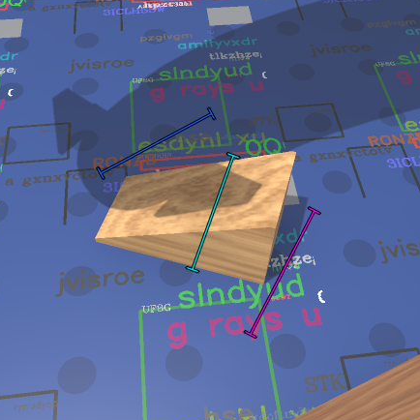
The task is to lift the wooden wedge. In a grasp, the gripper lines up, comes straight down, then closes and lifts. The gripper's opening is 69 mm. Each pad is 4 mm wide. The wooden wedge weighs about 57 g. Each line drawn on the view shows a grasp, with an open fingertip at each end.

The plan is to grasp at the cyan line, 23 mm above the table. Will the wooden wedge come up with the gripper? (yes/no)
yes
